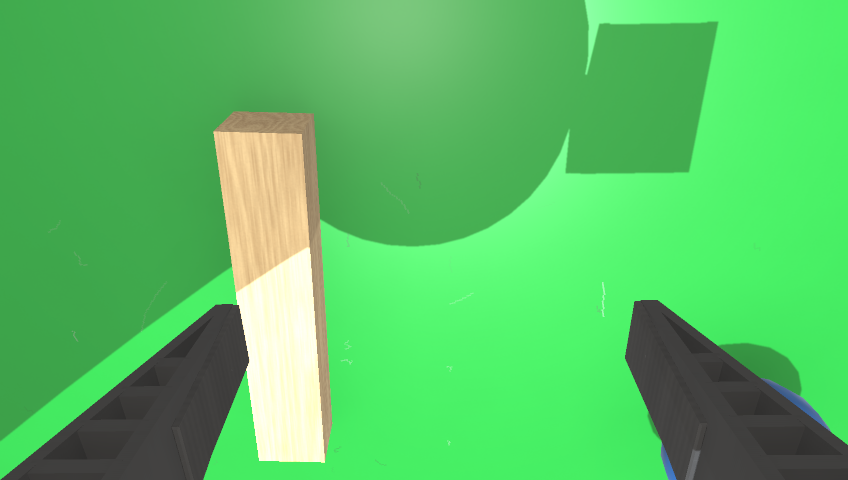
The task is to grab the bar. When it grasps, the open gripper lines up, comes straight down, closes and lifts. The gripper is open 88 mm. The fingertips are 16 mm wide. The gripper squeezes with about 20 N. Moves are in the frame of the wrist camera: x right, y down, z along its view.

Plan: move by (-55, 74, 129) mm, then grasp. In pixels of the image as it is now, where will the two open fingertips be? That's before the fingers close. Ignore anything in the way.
(206, 456) and (406, 455)

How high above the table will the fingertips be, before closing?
11 mm

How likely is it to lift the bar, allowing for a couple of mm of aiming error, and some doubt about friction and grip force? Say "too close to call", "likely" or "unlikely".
too close to call

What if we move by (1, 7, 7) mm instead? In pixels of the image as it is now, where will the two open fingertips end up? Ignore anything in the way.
(257, 359) and (622, 355)

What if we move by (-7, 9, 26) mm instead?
(245, 352) and (569, 349)

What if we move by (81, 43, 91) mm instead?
(527, 410) and (762, 409)

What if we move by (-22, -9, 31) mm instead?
(196, 284) and (511, 281)
